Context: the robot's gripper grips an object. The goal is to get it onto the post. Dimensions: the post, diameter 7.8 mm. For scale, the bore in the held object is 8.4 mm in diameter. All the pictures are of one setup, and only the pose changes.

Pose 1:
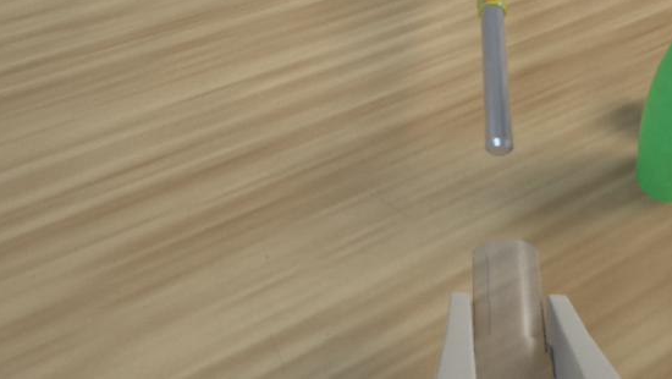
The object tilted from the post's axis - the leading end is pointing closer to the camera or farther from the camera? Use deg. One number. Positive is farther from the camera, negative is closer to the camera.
0
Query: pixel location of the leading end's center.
(504, 253)
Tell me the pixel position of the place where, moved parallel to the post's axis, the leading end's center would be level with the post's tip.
(499, 151)

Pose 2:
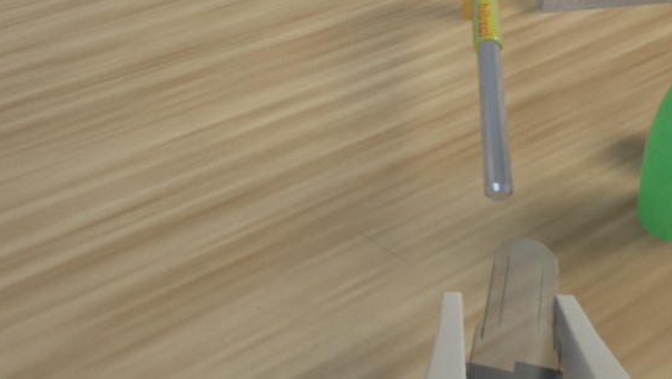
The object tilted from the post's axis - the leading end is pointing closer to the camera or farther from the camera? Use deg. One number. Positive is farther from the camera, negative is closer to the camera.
+17
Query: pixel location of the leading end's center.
(525, 261)
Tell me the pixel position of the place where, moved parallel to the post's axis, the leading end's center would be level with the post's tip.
(519, 195)

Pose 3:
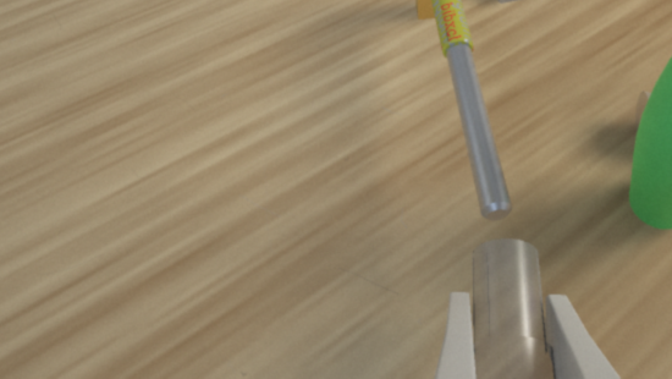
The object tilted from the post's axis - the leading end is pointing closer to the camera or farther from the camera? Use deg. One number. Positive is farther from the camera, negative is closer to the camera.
+2
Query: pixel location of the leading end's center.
(504, 253)
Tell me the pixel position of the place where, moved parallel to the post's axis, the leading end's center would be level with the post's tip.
(497, 220)

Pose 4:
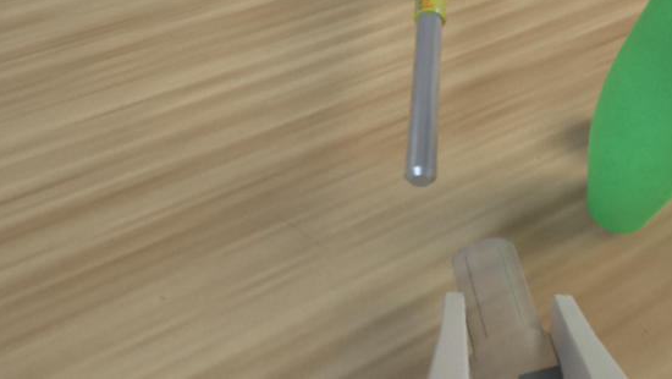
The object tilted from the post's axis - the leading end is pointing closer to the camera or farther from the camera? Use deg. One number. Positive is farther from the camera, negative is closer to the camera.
+2
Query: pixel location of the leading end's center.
(482, 255)
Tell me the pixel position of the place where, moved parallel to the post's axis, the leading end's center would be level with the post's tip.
(481, 208)

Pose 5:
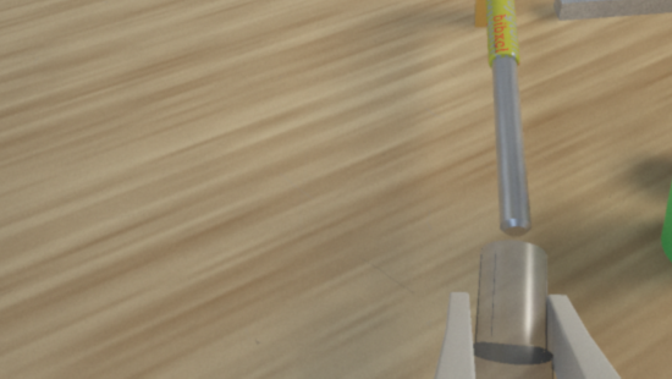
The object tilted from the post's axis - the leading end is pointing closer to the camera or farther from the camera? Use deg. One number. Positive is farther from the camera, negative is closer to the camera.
-4
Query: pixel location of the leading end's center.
(513, 253)
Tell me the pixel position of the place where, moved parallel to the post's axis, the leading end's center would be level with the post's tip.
(511, 228)

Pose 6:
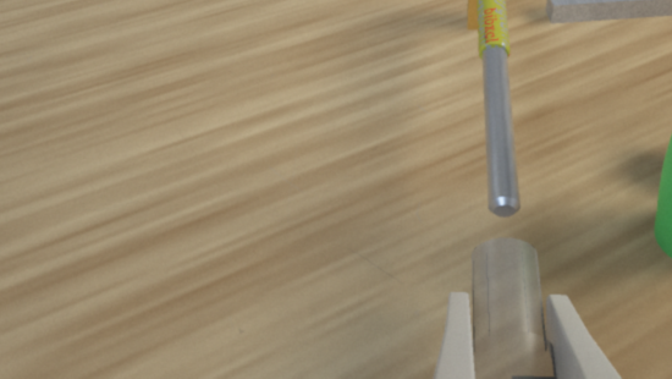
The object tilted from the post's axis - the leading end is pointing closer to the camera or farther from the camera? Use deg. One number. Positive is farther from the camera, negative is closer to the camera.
0
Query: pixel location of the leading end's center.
(504, 254)
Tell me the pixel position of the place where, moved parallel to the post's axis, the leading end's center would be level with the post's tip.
(502, 225)

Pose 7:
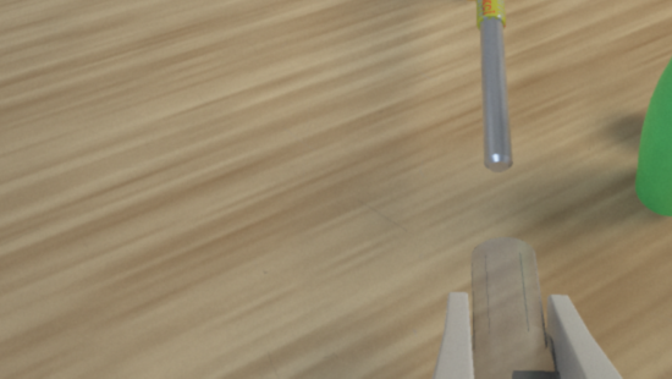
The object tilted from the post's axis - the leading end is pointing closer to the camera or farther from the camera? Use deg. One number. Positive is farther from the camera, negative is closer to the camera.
+9
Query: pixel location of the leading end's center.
(503, 256)
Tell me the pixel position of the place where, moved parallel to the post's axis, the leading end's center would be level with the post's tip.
(498, 166)
